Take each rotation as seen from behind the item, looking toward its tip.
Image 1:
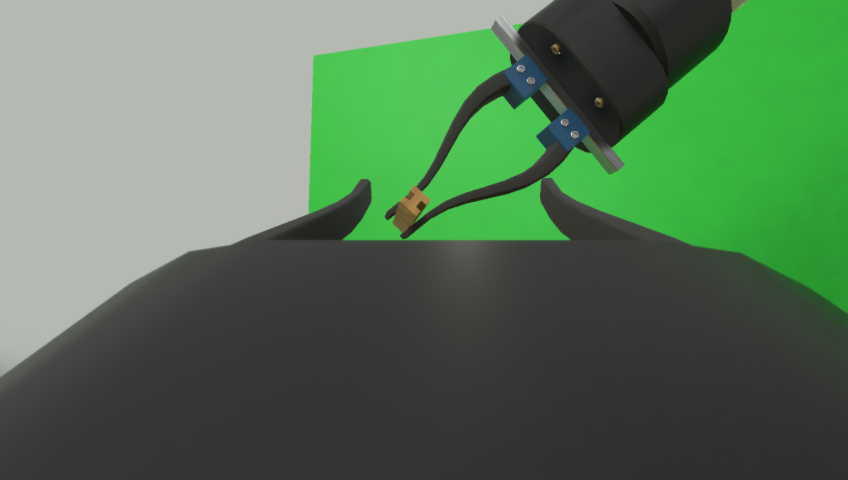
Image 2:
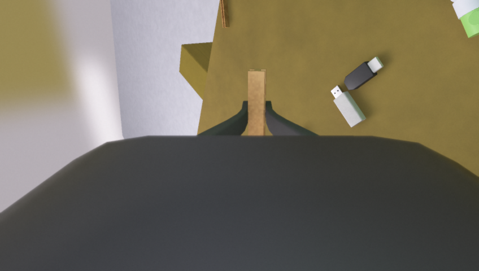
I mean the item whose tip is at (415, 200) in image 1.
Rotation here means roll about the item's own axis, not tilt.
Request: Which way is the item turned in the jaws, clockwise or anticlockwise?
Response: clockwise
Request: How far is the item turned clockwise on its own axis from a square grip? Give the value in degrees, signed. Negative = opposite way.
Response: 8
